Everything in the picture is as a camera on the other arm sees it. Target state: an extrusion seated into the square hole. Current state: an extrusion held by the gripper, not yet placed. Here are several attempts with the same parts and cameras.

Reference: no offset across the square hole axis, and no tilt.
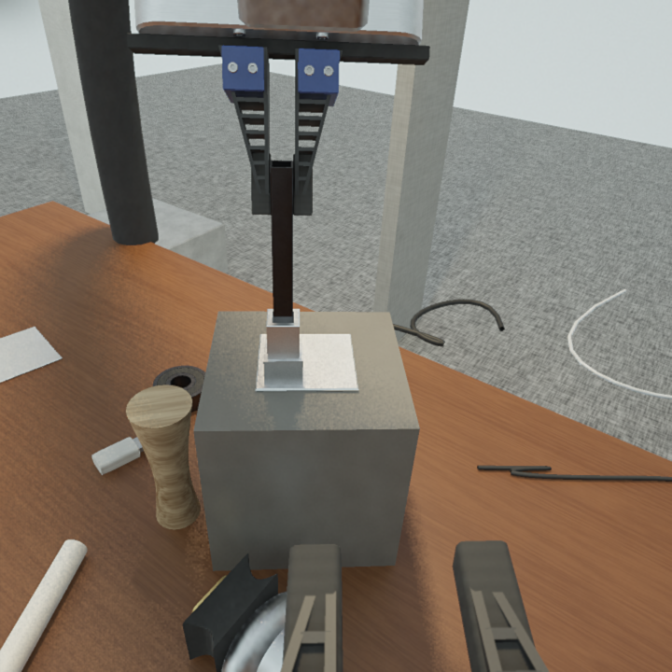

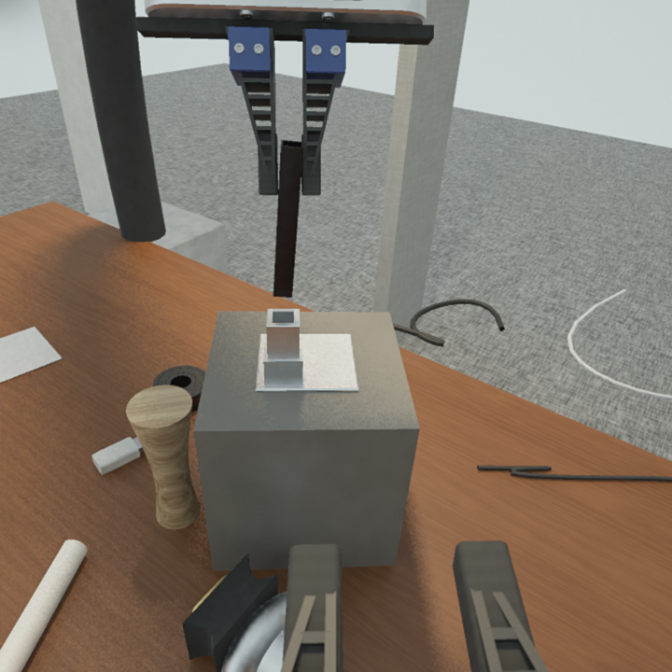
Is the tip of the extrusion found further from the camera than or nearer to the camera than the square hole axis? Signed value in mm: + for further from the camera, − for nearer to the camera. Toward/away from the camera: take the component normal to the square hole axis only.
9
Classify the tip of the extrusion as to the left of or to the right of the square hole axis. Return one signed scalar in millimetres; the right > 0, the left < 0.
0
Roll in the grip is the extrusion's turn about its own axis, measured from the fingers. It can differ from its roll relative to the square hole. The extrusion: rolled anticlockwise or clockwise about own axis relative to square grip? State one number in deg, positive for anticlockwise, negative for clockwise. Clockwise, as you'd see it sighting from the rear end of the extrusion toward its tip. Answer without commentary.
0
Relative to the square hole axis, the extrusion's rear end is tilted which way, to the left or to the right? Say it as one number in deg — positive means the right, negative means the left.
4
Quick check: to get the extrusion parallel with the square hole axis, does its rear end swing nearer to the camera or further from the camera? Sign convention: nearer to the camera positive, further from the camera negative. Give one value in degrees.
0
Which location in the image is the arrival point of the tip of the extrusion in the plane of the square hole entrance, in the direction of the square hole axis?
(283, 308)
